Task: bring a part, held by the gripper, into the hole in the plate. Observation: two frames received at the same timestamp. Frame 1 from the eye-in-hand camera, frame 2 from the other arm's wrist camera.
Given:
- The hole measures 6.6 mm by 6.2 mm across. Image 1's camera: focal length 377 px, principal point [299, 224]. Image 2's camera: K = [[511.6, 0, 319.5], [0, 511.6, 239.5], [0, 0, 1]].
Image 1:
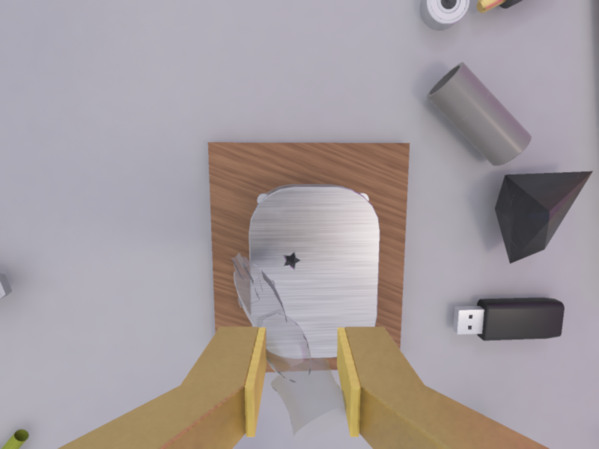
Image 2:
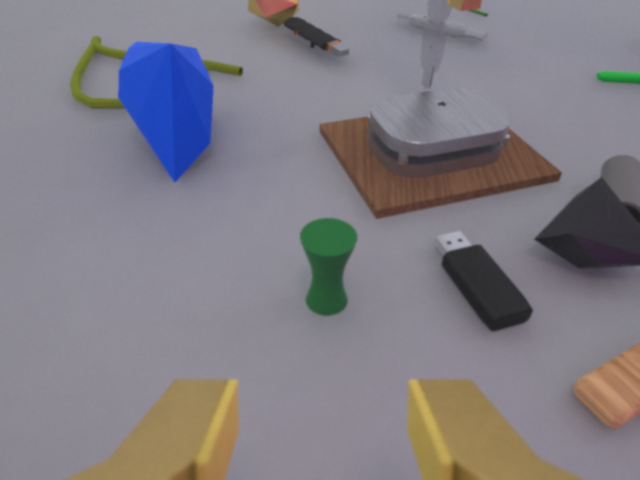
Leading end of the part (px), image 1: [238, 259]
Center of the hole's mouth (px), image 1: [291, 260]
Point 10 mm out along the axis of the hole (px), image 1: [292, 268]
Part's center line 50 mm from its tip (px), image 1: [281, 338]
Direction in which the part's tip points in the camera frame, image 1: [-0.36, -0.32, 0.87]
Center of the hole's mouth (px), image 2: [441, 103]
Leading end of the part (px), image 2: [426, 85]
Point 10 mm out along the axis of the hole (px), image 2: [445, 85]
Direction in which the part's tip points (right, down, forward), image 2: [0.06, 0.47, 0.88]
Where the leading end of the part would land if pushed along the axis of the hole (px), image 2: [426, 87]
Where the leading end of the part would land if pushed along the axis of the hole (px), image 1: [238, 259]
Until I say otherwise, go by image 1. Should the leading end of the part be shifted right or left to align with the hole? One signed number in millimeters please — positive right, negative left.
+19.8
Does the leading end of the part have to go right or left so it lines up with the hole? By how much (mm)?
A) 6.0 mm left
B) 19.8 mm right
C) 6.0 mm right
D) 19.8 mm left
B
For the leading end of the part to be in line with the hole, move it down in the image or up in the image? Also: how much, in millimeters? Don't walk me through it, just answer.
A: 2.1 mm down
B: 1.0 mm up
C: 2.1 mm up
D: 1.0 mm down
D
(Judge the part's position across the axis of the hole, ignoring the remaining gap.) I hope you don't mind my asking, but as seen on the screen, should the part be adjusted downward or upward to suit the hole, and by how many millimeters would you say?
Downward, 1.0 mm
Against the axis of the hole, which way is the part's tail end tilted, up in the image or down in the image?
Down
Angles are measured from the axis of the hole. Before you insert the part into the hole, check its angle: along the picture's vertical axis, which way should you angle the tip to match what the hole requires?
Down
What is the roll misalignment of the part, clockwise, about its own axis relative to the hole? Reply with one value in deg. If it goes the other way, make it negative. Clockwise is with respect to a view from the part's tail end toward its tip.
-14
